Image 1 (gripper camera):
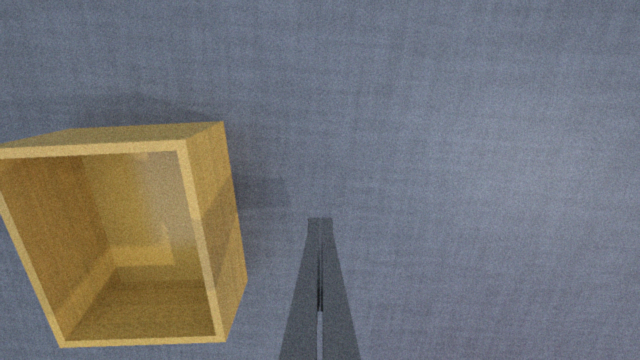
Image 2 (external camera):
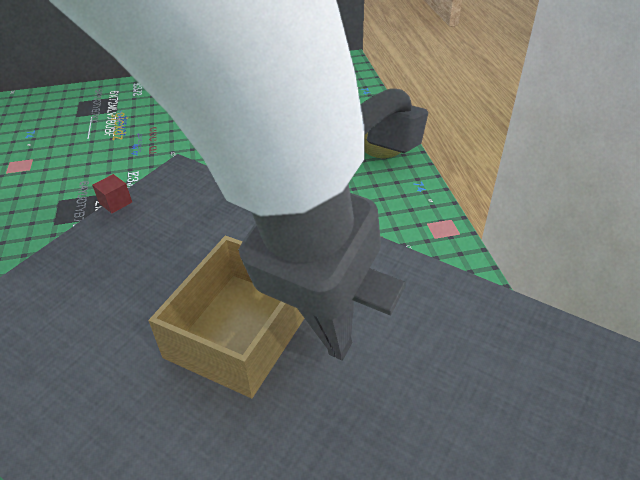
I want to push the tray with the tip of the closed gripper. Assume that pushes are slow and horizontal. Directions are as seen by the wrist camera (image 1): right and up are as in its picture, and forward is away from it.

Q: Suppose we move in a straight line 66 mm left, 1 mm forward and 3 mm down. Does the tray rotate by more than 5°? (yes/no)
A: no

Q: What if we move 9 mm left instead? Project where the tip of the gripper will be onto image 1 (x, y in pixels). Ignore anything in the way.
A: (301, 229)

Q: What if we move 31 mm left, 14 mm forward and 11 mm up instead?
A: (261, 204)
